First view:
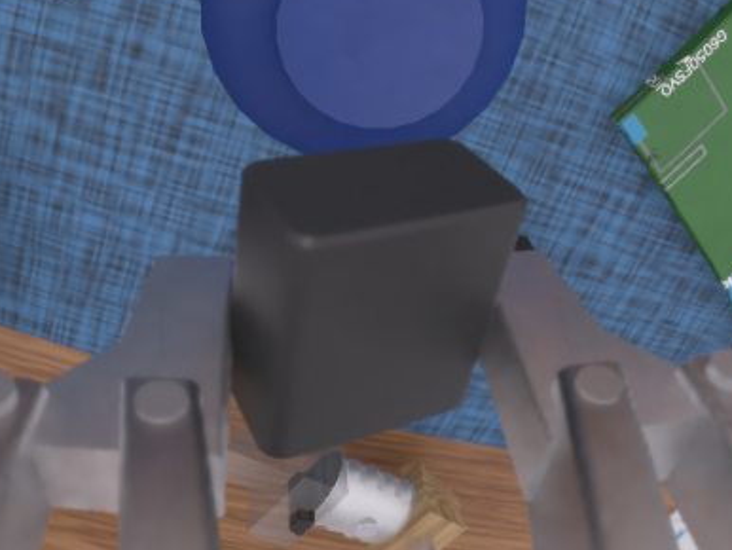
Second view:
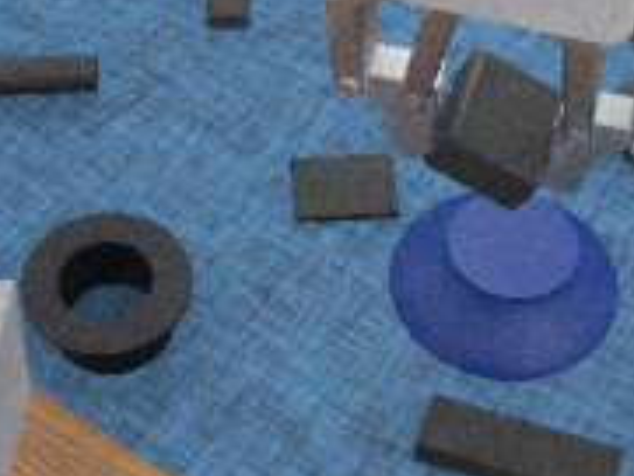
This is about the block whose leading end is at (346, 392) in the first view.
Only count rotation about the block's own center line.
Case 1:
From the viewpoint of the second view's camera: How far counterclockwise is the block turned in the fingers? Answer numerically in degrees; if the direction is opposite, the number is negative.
-21
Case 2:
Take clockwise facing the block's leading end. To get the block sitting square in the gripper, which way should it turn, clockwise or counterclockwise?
Counterclockwise
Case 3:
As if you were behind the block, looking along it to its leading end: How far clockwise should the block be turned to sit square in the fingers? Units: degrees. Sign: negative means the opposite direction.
21
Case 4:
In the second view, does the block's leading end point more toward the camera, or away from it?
Toward
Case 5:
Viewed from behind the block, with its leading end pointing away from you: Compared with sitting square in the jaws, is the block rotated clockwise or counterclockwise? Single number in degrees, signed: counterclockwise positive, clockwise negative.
21
